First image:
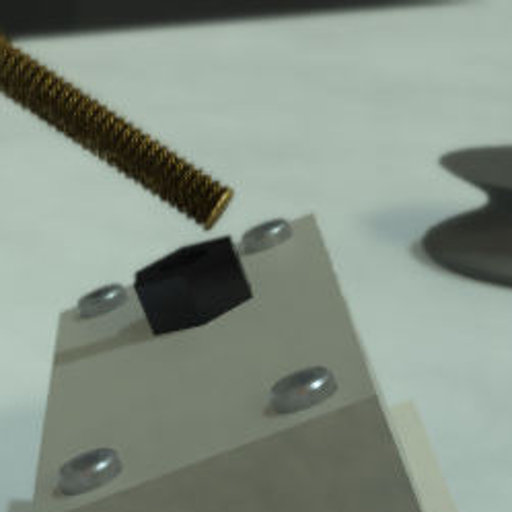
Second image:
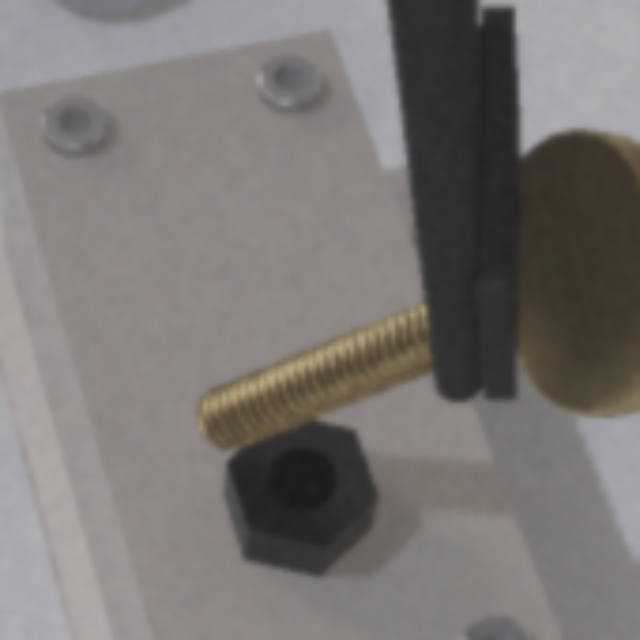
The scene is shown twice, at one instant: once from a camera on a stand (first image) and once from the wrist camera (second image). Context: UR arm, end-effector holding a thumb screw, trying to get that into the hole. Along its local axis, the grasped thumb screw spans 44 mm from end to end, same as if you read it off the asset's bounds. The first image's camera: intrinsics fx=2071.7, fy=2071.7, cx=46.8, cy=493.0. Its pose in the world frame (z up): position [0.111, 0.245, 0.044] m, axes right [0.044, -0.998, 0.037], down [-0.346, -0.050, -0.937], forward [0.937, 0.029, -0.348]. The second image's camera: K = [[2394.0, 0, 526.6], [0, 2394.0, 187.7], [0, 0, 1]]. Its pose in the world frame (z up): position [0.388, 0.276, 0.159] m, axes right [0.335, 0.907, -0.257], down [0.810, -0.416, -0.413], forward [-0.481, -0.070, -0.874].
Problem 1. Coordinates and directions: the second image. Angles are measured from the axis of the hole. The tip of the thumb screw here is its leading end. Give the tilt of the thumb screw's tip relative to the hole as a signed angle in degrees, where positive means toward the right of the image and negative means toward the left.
-39°

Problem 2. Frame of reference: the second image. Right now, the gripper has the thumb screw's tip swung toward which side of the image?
Left

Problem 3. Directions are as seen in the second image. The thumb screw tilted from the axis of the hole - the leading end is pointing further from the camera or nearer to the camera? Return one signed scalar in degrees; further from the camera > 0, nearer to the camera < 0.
2

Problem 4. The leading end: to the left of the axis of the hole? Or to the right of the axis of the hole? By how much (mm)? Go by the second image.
left, 7 mm

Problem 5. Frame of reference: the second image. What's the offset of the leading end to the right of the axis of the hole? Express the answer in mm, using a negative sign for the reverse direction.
-7

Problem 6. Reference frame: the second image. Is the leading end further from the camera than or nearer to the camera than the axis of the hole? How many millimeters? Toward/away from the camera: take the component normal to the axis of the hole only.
further, 2 mm

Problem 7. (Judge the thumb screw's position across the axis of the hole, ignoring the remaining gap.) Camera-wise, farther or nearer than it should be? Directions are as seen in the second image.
Farther
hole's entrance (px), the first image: (182, 260)
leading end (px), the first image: (221, 211)
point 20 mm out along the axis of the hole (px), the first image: (106, 73)
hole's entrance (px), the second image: (302, 478)
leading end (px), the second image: (219, 420)
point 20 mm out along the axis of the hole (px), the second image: (323, 349)
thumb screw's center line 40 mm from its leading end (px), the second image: (626, 258)
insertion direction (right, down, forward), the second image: [-0.15, 0.55, 0.82]
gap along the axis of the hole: 4 mm
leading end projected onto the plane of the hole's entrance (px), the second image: (216, 446)
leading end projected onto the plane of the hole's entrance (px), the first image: (236, 250)

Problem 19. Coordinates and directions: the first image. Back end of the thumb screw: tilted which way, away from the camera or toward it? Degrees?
Away from the camera, 22°

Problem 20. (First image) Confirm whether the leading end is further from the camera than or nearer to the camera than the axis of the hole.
nearer

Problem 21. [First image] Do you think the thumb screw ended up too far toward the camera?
Yes
